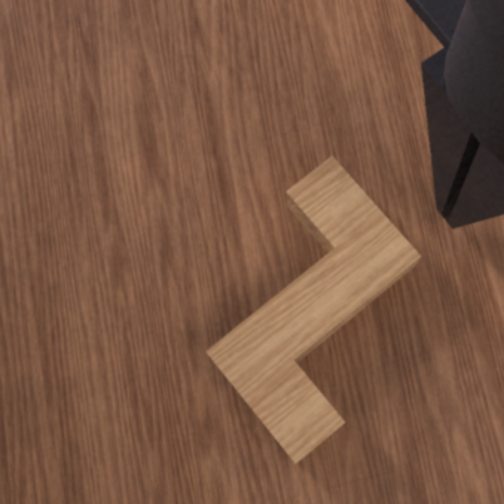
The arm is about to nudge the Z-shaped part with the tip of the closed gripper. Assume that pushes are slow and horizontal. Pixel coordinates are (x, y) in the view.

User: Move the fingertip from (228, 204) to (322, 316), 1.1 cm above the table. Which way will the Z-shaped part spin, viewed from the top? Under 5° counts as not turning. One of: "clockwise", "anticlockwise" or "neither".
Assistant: neither
